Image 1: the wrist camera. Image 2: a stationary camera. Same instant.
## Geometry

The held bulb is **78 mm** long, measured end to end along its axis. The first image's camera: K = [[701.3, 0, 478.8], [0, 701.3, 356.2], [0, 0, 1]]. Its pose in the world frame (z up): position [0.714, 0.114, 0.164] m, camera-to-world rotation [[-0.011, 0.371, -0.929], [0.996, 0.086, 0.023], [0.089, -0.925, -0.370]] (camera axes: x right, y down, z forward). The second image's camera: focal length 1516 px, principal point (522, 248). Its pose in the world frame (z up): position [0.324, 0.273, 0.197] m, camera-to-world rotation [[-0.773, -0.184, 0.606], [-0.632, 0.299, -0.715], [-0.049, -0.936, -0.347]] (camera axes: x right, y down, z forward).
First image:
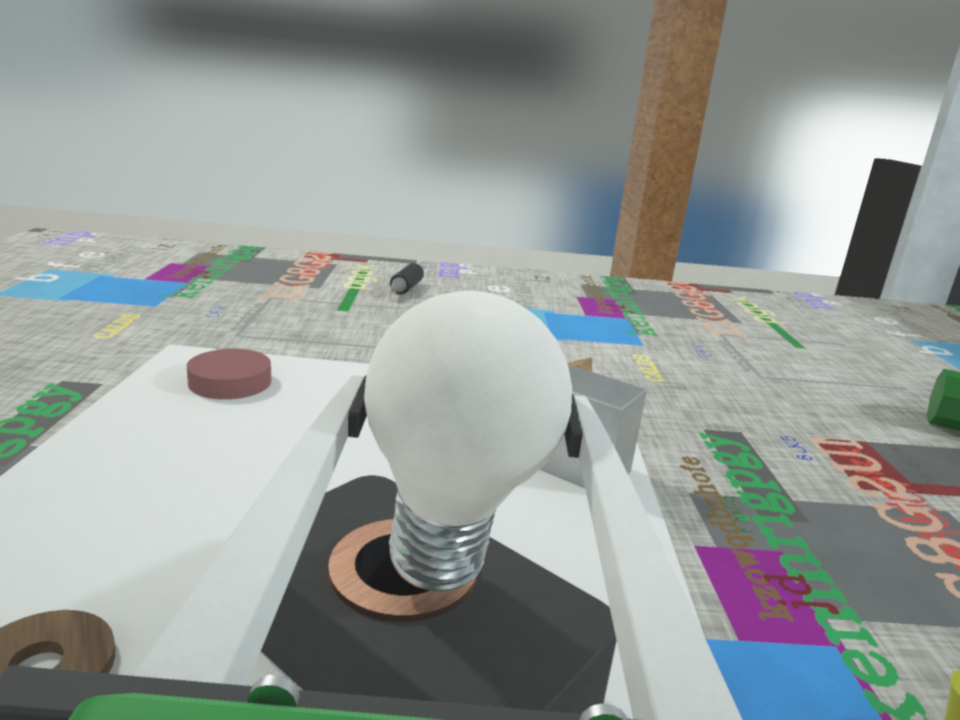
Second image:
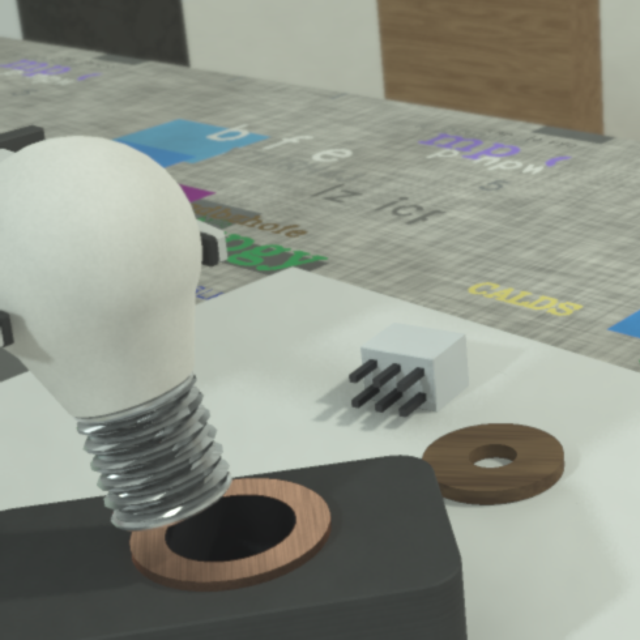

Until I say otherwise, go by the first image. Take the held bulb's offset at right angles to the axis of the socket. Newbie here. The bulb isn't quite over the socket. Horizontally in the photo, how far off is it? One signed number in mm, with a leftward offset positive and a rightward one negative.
-9 mm
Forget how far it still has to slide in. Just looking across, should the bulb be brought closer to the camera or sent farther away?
farther away
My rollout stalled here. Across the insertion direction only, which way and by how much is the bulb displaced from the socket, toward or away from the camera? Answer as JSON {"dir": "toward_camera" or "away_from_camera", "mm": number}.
{"dir": "toward_camera", "mm": 6}
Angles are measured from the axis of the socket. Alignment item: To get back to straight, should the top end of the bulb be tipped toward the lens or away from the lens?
The top end should be tipped 13.0° away from the lens.
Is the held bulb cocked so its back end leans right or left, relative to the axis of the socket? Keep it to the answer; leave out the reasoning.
Right
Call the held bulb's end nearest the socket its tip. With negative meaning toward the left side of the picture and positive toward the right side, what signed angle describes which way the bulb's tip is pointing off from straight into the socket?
-4.2°
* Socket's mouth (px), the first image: (403, 562)
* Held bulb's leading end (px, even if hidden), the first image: (436, 553)
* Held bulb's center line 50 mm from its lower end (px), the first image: (465, 410)
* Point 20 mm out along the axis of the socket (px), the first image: (407, 501)
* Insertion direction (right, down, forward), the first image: [-0.09, 0.92, 0.37]
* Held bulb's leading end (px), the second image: (174, 502)
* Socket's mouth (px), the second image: (230, 526)
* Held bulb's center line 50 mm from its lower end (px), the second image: (89, 277)
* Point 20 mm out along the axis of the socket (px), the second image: (219, 441)
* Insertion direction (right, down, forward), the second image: [0.05, 0.94, 0.35]
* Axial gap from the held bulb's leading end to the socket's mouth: 8 mm
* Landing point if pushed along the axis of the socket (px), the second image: (179, 537)
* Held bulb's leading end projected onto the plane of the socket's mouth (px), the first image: (434, 578)
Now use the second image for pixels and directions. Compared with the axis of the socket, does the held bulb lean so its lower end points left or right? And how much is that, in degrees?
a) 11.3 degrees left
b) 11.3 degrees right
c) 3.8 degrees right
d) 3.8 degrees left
b
